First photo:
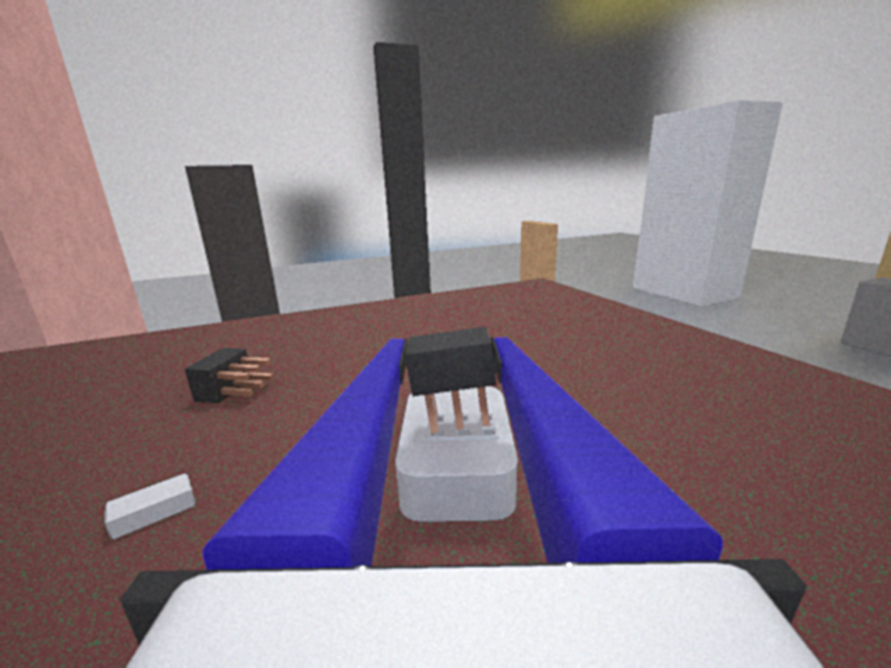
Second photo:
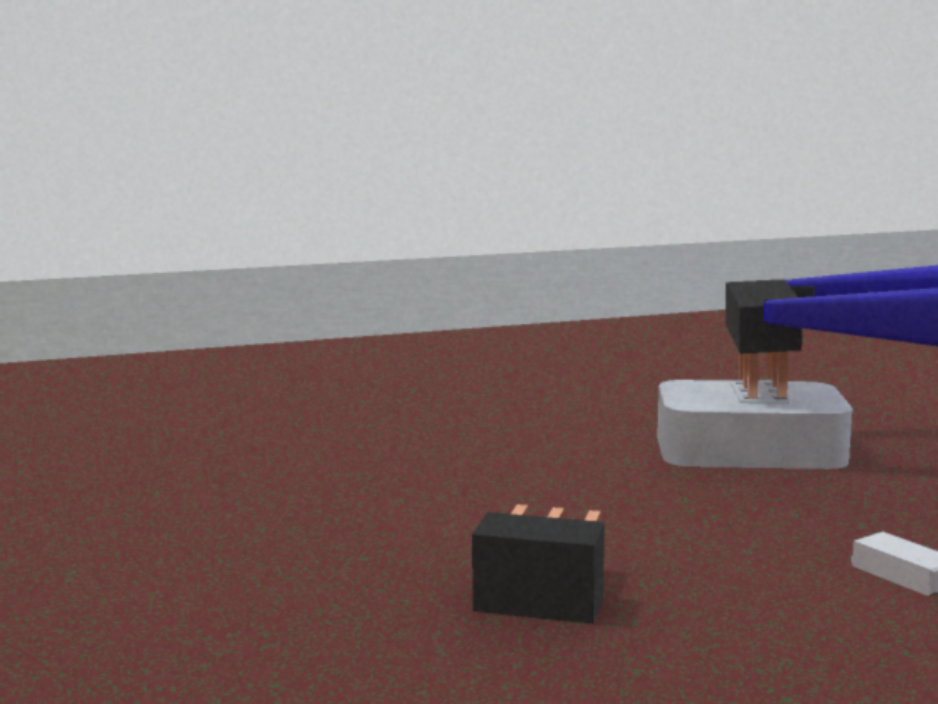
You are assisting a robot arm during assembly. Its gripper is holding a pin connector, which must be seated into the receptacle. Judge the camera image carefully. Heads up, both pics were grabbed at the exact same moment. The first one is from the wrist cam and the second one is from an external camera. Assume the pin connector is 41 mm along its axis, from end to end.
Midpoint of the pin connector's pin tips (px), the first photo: (459, 421)
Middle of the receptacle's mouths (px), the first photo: (462, 424)
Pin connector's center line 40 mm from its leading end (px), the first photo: (447, 342)
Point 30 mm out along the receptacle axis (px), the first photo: (461, 367)
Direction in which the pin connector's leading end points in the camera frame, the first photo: [0.14, 0.95, 0.29]
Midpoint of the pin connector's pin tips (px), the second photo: (762, 386)
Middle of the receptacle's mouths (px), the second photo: (760, 390)
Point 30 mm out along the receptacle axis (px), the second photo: (763, 320)
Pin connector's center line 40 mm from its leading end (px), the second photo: (762, 295)
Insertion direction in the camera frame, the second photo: [0.00, 0.97, 0.22]
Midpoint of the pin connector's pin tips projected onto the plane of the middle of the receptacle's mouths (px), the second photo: (762, 390)
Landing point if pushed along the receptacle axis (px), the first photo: (459, 424)
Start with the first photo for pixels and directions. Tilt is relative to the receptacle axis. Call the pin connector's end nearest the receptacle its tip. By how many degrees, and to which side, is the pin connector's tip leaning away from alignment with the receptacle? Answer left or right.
6.2 degrees, right
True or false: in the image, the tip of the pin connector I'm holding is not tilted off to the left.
True
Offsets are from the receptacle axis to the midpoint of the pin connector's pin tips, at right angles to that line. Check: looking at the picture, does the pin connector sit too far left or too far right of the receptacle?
Too far left
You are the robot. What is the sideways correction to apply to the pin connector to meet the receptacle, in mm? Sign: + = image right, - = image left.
+1.3 mm
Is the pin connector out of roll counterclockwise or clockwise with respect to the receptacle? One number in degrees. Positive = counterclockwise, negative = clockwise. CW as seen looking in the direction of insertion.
+1.8
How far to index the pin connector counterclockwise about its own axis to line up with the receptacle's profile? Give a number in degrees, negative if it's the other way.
-1.8
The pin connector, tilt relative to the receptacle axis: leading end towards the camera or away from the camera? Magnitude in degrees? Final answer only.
Towards, 3.2°
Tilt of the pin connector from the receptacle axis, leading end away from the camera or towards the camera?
Towards
